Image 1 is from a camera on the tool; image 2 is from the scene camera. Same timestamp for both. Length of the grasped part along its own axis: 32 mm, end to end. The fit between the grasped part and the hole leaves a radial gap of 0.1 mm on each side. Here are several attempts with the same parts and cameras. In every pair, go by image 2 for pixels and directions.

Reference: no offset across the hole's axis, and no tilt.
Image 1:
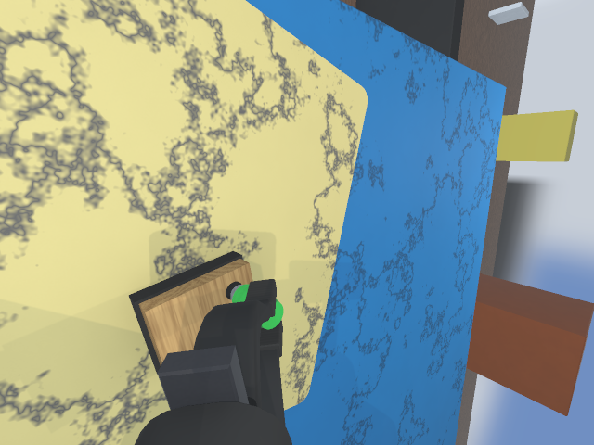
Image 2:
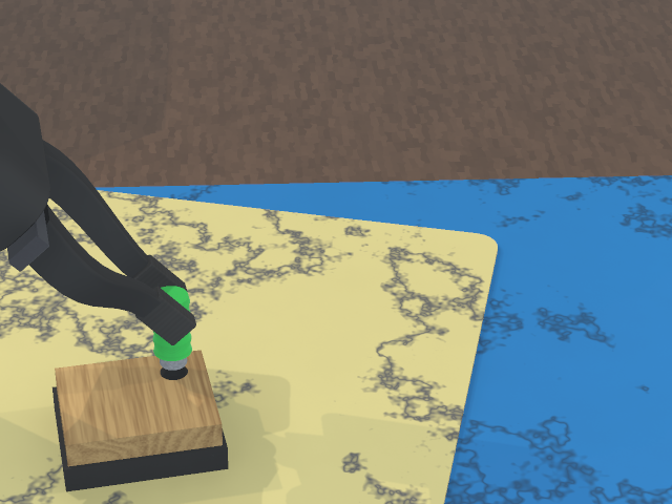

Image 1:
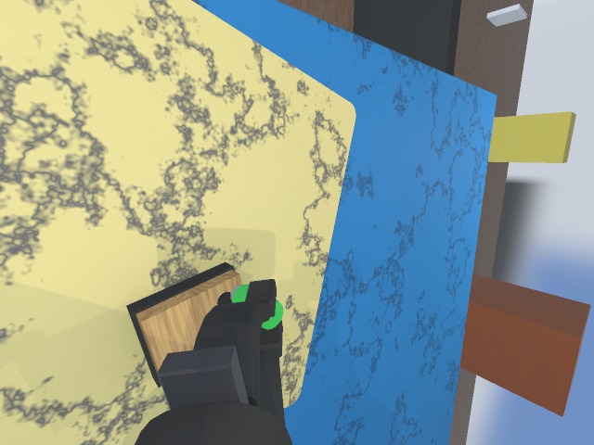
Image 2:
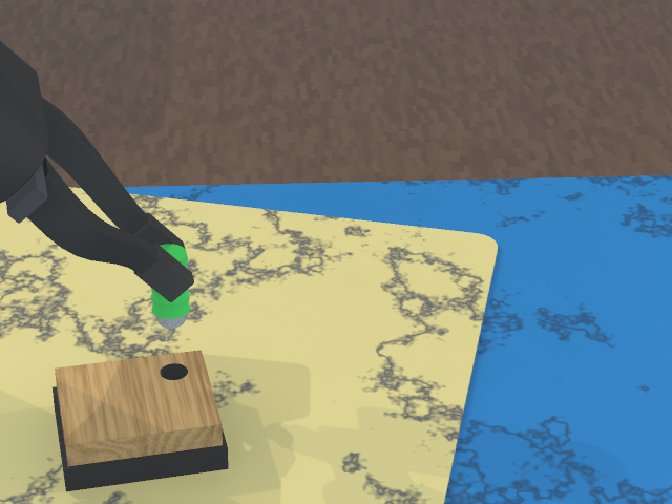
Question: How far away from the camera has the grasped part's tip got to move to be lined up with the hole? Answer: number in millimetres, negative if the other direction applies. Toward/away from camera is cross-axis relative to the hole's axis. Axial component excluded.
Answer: -11.1
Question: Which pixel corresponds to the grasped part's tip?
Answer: [171, 320]
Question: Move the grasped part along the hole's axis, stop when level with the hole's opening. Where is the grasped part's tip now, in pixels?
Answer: [173, 355]
